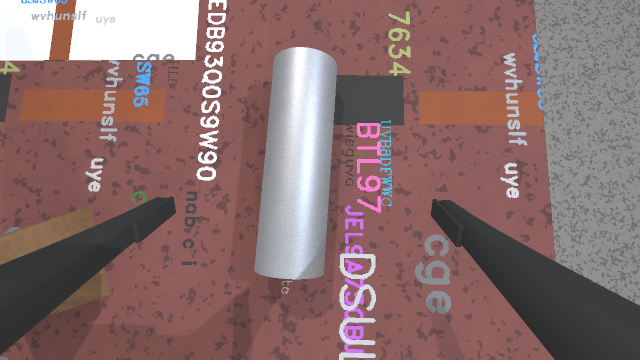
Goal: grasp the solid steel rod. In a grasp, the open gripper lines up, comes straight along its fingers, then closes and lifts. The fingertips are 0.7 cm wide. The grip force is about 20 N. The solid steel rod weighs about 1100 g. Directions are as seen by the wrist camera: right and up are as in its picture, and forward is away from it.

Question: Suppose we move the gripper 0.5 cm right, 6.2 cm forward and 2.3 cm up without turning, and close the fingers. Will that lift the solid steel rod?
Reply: Yes.

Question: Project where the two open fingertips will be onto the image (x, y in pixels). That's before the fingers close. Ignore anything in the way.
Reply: (234, 159) and (400, 160)

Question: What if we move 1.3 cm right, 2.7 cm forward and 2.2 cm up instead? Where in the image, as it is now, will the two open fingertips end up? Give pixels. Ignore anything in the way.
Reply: (227, 156) and (435, 157)

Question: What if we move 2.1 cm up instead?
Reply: (175, 153) and (431, 154)

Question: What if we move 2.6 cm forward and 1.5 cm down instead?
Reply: (201, 228) and (410, 231)

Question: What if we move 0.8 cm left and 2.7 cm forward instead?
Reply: (186, 199) and (393, 201)

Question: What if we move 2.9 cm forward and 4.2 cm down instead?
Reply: (204, 280) and (408, 283)

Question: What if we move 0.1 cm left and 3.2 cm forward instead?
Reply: (204, 199) and (404, 201)

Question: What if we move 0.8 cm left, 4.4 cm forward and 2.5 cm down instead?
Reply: (201, 241) and (386, 244)
